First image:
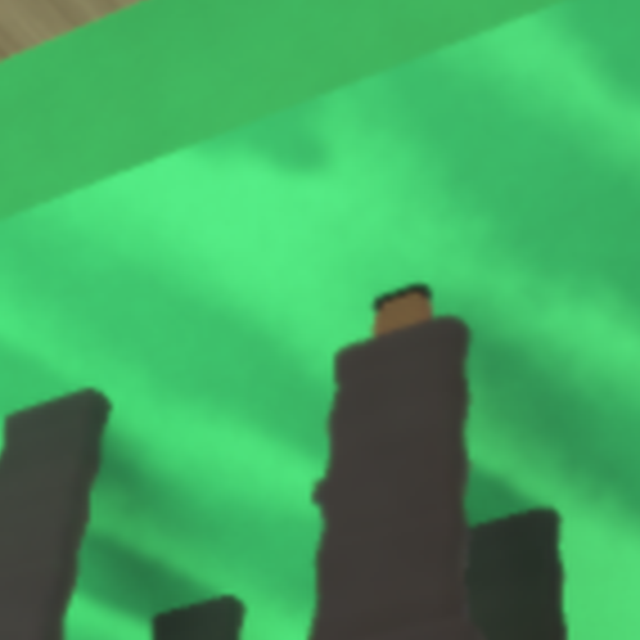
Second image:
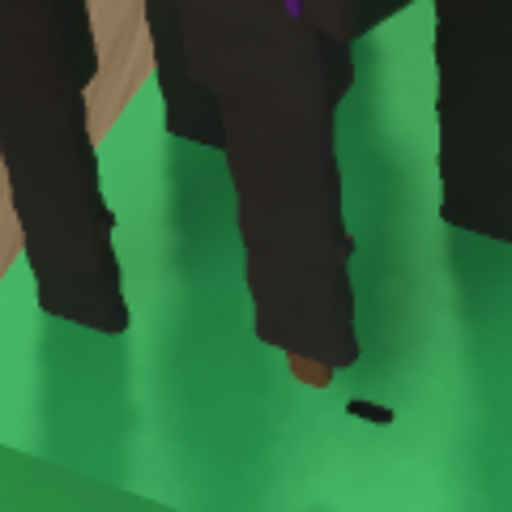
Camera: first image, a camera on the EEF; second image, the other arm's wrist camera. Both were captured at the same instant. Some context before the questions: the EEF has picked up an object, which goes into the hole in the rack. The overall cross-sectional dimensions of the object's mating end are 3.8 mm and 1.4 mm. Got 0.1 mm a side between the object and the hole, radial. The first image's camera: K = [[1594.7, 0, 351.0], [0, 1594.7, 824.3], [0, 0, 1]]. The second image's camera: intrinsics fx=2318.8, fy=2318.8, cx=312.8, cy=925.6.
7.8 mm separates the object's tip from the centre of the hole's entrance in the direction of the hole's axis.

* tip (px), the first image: (403, 304)
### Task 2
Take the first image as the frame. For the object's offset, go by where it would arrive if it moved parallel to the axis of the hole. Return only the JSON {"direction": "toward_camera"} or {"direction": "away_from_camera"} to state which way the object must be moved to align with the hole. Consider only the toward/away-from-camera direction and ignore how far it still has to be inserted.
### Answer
{"direction": "away_from_camera"}
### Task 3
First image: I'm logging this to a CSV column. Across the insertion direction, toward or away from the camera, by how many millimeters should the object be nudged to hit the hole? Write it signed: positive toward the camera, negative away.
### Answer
-5.2
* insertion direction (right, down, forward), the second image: [0.07, 0.46, 0.88]
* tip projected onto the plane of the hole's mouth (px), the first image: (406, 230)
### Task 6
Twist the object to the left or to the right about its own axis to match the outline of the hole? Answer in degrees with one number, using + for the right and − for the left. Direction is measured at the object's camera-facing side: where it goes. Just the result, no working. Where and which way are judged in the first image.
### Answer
-1
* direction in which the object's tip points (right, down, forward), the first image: [0.05, -0.79, 0.61]
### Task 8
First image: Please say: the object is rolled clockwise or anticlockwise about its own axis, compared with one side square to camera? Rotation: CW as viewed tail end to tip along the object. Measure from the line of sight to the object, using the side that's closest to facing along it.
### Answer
anticlockwise
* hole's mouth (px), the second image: (370, 411)
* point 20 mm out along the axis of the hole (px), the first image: (394, 507)
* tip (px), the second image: (312, 380)
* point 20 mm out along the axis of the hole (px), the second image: (355, 230)
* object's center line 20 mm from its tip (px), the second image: (287, 191)
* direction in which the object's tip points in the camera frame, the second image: [0.09, 0.44, 0.89]
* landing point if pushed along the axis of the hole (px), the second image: (319, 446)
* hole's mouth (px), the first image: (402, 300)
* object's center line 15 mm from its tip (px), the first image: (395, 465)
